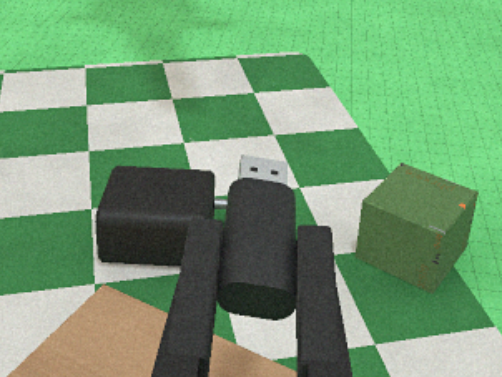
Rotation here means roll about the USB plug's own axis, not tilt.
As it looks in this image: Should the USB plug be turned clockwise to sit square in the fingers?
no
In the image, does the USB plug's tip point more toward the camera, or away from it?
away
